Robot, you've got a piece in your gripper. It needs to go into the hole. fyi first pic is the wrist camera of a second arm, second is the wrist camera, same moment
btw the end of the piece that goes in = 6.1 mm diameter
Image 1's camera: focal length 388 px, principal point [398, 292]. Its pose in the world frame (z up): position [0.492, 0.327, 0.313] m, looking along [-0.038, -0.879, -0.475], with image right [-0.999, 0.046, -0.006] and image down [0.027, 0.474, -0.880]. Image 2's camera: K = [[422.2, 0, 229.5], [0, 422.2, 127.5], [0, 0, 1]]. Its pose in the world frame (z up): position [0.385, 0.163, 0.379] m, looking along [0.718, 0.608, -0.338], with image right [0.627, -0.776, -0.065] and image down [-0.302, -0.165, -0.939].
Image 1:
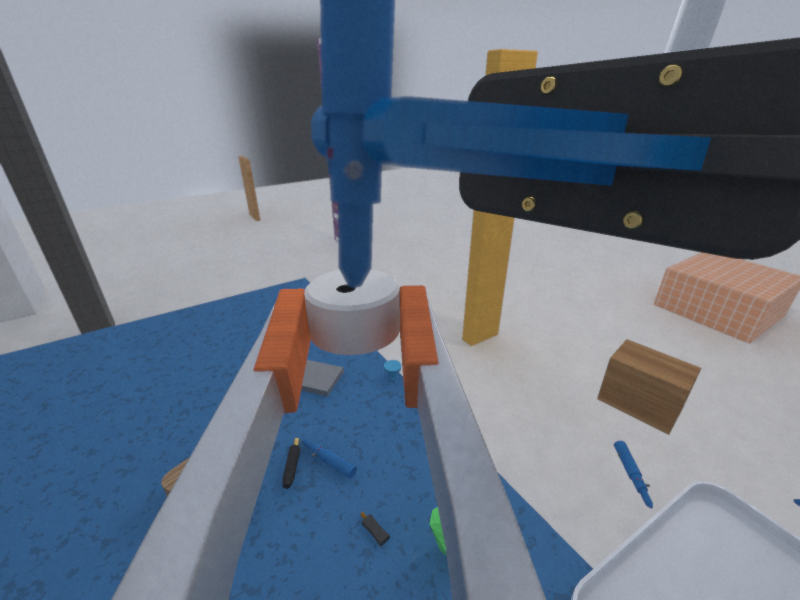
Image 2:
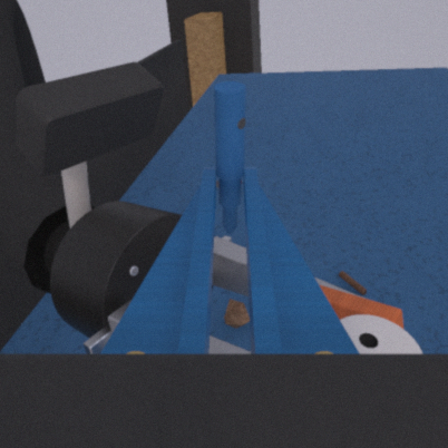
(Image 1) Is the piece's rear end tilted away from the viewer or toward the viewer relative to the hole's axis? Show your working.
If it were straight, the piece would be seen about 65° from end-on
It's seen about 70° from end-on
Its rear end leans 70 - 65 = 5° away from the viewer, so its tip points toward the viewer
Final answer: Away
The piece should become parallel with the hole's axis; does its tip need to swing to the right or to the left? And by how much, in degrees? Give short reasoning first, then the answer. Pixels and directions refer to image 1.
Tip at [354, 285]
30 mm back along its center line: [356, 109]
If it were straight, that would be at [343, 108]
The difference has a component of 13.9 px to the right
At about 6.39 px/mm, that's 13.9 / 6.39 = 2.2 mm
Its rear end leans asin(2.2 / 30) = 4° that way, so its tip points to the left
Final answer: 4° right
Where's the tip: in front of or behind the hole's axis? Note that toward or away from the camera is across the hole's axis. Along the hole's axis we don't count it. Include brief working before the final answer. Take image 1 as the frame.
Image 1: tip at [354, 285], hole at [345, 288]
Image 2: tip at [230, 231], hole at [368, 340]
Let g be the gap along the axis, d the offset away from image 1's camera, and s the offset to the right in image 1
s ≈ 2.2 mm
In image 1 it looks 0.5 mm out along the axis: 0.91 g + 0.42 d = 0.5
In image 2 it looks -58.0 mm across the axis (right is positive): 0.98 d - 0.2 s = -58.0
Solving: g = 27.7 mm, d = -58.7 mm
Final answer: In front
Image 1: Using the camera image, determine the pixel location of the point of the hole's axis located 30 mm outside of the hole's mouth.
[339, 203]
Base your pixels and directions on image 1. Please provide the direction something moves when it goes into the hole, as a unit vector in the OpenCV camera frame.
[0.01, 0.90, 0.44]
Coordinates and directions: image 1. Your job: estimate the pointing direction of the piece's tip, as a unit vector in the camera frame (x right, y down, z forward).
[-0.05, 0.94, 0.35]
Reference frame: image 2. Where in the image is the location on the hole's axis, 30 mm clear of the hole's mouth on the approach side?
[376, 274]
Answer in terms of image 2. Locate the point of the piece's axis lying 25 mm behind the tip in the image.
[230, 181]
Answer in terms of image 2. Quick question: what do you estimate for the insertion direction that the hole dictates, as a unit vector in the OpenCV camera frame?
[0.03, 0.93, 0.36]
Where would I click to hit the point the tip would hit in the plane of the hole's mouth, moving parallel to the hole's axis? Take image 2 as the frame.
[232, 285]
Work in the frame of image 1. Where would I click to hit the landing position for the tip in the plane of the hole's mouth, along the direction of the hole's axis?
[362, 401]
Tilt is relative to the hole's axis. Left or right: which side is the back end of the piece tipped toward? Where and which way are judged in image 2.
Right
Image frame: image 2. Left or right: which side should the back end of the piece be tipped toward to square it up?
Left
